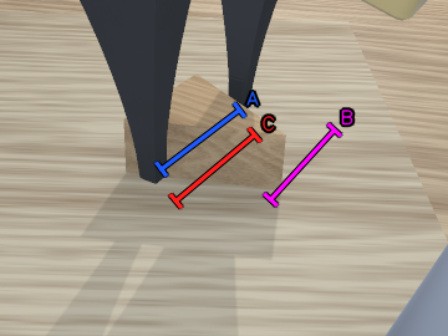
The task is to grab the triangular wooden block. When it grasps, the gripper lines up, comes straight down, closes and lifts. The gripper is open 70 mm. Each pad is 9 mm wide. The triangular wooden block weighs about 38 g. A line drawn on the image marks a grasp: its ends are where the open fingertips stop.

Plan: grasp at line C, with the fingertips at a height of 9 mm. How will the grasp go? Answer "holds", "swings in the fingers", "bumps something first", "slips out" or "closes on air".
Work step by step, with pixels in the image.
Open fingertips: (175, 201) and (254, 134)
Way in: clear.
The fingers overlap it by 21 mm from their tips.
Width at the pads: 26 mm
Once gripped, the pads press on it about 25° from head-on.
Weight: about 38 g
Center of mass: (200, 134), 18 mm horizontally from the middle of where it's gripped
The pads can hold that.
Answer: holds
